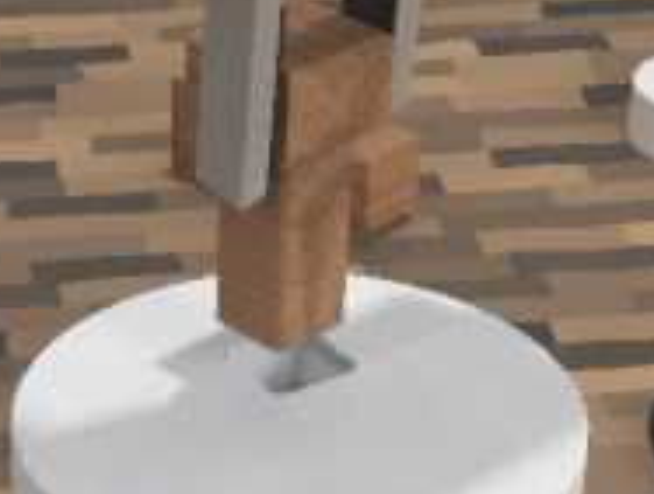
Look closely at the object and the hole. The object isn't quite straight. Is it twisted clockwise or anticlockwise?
anticlockwise

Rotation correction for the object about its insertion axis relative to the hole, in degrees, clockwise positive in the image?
+10

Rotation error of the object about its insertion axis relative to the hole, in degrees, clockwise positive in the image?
-10

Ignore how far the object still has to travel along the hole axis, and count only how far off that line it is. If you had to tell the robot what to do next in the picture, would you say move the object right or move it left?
I'd say move it right.
